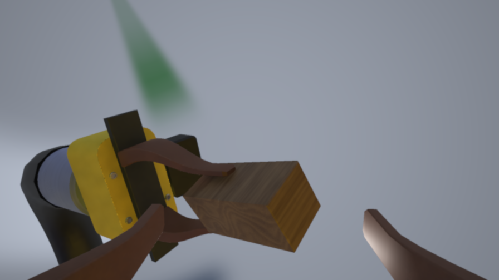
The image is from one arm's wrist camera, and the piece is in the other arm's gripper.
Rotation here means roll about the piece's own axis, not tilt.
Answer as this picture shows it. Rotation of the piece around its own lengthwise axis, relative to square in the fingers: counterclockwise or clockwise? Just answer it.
Counterclockwise
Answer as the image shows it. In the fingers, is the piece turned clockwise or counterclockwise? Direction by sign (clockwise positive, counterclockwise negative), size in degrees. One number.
-17
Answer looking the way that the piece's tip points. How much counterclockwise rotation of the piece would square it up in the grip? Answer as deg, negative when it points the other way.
17
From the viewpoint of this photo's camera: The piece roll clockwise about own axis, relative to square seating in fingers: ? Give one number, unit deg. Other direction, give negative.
-17
